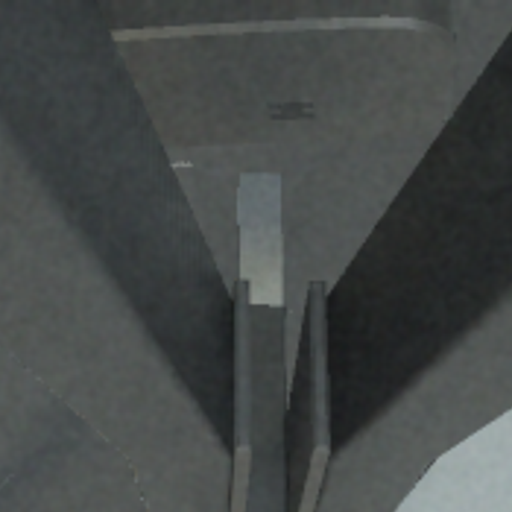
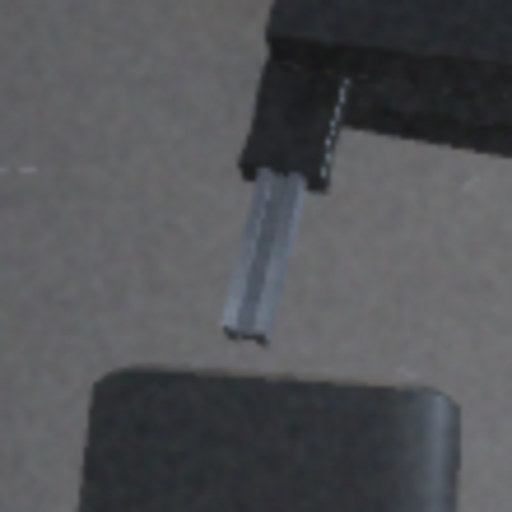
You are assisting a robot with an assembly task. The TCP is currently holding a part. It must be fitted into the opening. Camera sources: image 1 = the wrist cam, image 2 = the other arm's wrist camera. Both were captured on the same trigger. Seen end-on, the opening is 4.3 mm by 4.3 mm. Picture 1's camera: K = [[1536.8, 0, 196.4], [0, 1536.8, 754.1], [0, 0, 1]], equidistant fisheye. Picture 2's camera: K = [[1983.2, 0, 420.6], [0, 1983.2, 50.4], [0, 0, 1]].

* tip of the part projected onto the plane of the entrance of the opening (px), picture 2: [237, 430]
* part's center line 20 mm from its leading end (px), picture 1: [262, 380]
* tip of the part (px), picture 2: [245, 336]

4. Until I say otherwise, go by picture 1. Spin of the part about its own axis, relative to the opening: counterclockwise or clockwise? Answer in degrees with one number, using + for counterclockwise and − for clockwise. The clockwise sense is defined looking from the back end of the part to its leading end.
-7
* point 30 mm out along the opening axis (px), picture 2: [244, 76]

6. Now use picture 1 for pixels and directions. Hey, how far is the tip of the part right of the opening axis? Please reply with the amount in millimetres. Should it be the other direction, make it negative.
-3.2
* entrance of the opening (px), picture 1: [291, 111]
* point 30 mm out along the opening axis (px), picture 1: [299, 415]
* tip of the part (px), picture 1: [259, 182]
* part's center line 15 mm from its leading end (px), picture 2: [284, 171]
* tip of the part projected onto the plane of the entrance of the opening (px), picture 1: [257, 105]

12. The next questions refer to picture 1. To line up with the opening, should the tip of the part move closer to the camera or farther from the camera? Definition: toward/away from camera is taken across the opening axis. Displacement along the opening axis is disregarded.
farther

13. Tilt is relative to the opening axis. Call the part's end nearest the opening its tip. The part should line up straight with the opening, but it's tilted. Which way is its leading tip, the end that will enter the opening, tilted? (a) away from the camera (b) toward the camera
a
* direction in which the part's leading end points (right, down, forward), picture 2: [-0.19, 0.88, -0.43]
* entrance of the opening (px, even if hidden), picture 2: [213, 419]
